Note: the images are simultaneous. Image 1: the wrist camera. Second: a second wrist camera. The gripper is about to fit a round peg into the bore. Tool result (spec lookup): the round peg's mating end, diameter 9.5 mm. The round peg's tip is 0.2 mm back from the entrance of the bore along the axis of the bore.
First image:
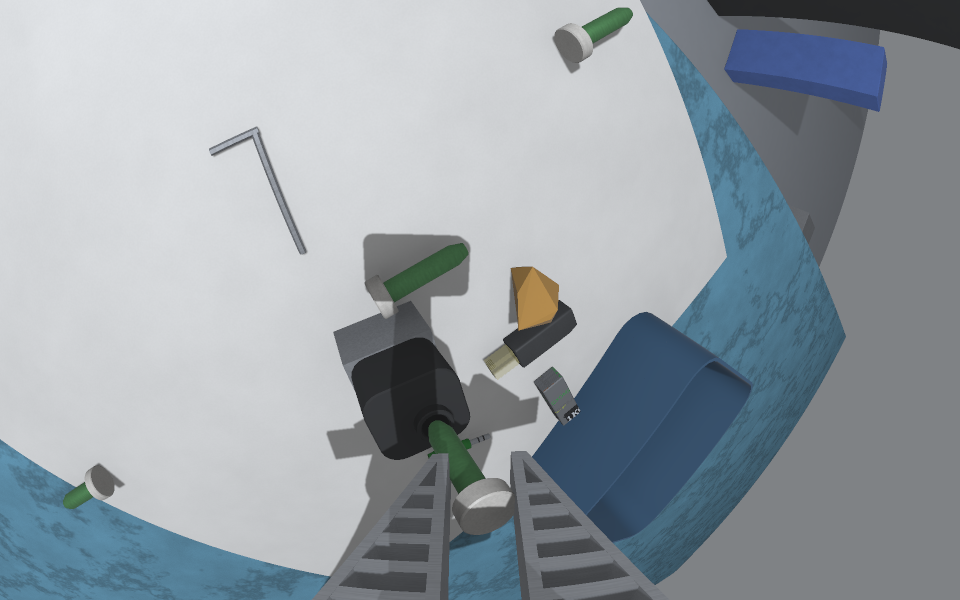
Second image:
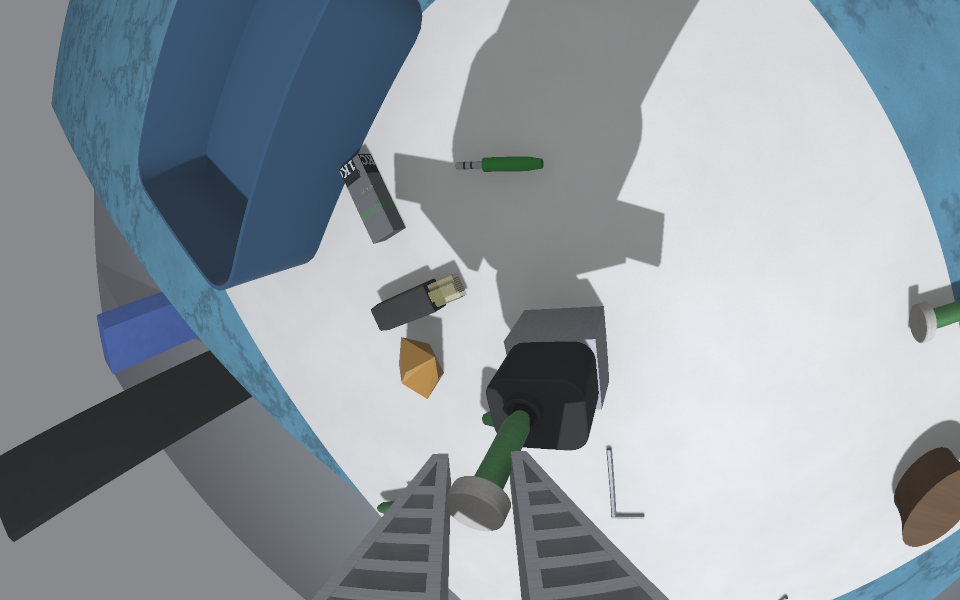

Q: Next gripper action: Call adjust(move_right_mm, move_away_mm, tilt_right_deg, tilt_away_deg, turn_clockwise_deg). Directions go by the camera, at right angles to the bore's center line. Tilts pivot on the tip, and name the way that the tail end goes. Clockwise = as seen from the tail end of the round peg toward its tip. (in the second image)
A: adjust(-0.1, -0.2, 0, 0, 0)
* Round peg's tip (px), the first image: (436, 426)
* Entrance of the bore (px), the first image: (436, 427)
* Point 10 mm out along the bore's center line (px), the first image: (446, 444)
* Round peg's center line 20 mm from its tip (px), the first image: (457, 462)
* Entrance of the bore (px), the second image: (521, 415)
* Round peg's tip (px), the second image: (521, 416)
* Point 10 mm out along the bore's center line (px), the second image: (512, 434)
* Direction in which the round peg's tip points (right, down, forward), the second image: [0.37, -0.40, 0.84]
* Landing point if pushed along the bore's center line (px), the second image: (521, 416)
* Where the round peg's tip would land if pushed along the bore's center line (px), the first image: (436, 426)
